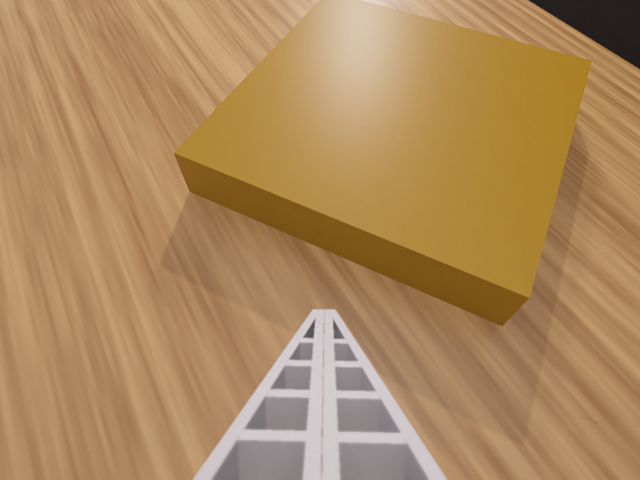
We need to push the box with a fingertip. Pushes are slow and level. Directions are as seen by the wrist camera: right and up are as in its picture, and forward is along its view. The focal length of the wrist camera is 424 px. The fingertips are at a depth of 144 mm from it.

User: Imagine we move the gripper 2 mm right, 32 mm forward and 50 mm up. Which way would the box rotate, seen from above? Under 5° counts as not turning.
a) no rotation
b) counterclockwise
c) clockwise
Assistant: c

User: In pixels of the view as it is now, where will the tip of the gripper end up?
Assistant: [328, 183]

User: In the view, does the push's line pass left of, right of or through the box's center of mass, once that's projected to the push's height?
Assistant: Left of it

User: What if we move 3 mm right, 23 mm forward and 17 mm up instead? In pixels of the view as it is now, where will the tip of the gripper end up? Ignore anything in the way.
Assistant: [331, 261]

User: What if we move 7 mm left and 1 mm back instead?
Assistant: [303, 317]

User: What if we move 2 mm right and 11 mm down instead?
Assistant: [329, 347]

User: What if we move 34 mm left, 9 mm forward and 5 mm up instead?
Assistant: [229, 297]
